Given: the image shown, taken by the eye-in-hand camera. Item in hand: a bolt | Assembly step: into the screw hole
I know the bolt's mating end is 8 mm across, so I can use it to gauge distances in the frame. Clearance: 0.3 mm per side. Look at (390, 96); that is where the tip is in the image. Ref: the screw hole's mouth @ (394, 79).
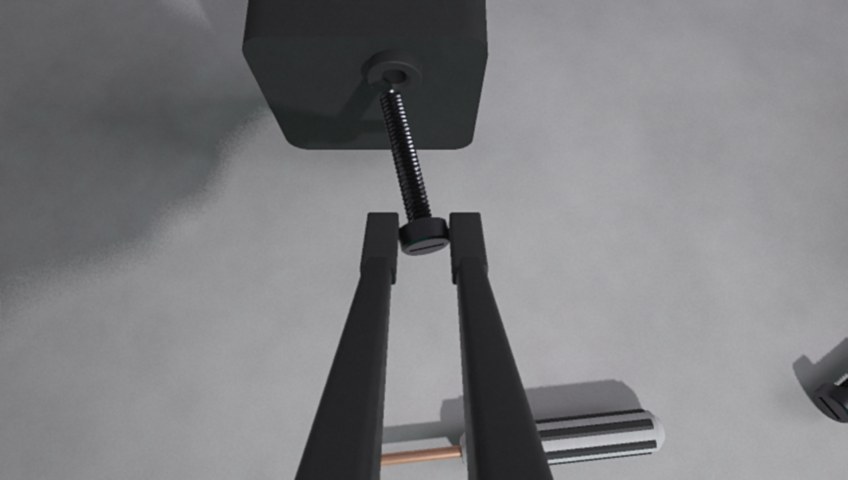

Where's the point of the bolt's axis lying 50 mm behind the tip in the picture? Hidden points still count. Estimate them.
(424, 237)
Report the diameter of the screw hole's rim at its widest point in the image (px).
26 px
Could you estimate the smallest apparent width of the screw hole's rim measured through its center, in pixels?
15 px
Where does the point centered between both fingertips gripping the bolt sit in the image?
(424, 220)
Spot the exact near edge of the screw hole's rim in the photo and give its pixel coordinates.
(394, 71)
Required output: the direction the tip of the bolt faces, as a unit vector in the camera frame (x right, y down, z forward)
[-0.22, -0.92, 0.31]
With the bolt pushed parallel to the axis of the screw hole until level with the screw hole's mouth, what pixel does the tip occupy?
(391, 79)
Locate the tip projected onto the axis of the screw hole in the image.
(394, 96)
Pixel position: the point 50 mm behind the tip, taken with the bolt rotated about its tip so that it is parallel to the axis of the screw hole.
(387, 241)
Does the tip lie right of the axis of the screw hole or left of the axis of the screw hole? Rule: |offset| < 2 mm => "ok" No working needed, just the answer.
ok
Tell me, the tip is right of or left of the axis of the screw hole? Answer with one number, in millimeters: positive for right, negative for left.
-1.1
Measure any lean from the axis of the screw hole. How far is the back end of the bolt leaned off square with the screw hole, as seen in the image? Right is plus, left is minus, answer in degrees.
13°
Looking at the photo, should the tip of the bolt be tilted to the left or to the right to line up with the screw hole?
To the right.
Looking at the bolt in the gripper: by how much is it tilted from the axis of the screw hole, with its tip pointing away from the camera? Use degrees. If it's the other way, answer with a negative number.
1
